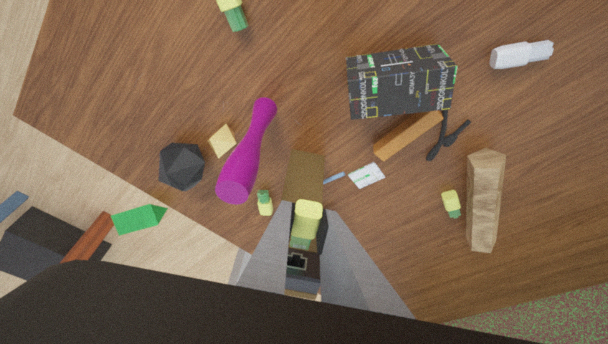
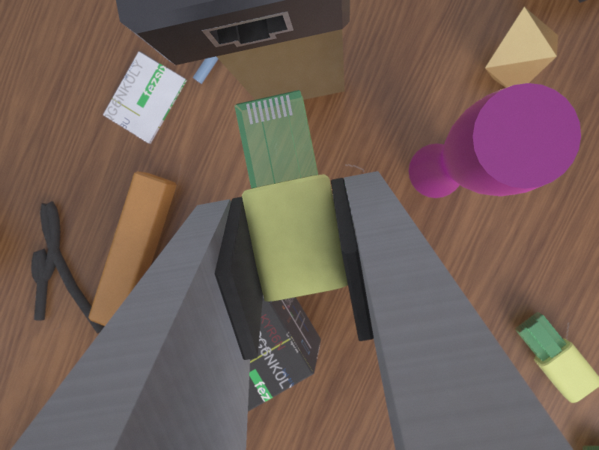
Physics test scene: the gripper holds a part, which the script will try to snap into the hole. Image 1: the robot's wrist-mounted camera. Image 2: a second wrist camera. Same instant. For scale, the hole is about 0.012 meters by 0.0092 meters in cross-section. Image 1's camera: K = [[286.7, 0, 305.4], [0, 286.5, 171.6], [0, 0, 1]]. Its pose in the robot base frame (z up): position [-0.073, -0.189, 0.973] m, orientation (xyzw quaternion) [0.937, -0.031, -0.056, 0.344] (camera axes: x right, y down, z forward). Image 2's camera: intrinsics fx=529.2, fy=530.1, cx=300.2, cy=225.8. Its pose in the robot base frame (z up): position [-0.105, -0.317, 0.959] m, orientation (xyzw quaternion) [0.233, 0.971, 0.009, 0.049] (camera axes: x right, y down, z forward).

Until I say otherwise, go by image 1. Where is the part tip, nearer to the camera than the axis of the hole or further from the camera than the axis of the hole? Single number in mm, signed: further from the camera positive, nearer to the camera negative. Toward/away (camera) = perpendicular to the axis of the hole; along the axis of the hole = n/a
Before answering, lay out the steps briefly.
Image 1: leading end at (299,244), hole at (296,262)
Image 2: leading end at (269,100), hole at (249,30)
Let g be the gap along the axis, d the offset away from image 1's camera, and s the offset to the right in image 1
s ≈ -1.4 mm
In image 1 it looks 11.0 mm out along the axis: 0.53 g + 0.85 d + 0.01 s = 11.0
In image 2 it looks 12.0 mm out along the axis: 0.94 g + 0.33 d - 0.01 s = 12.0
Solving: g = 10.5 mm, d = 6.4 mm
Answer: 6.4

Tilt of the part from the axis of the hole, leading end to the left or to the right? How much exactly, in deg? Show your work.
Leading end at (299,244)
30 mm back along its center line: (307,213)
If it were straight, that would be at (308,213)
The difference has a component of 0.9 px to the left
At about 1.77 px/mm, that's 0.9 / 1.77 = 0.5 mm
Its tail end leans asin(0.5 / 30) = 1° that way, so its leading end points to the right
Answer: right, 1°
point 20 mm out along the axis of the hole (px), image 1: (301,244)
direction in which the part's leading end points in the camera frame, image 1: [-0.17, 0.74, 0.65]
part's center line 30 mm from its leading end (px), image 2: (302,266)
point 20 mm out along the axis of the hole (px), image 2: (271,150)
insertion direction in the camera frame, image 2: [-0.18, -0.98, -0.02]
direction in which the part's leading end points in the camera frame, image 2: [-0.20, -0.98, -0.02]
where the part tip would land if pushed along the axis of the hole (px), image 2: (258,41)
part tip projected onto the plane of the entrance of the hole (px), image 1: (296,253)

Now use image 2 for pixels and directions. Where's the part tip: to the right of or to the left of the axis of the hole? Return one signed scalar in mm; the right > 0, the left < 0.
1.2

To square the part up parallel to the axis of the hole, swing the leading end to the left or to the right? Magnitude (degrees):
right, 1°

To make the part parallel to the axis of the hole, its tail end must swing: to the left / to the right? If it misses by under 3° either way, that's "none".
none
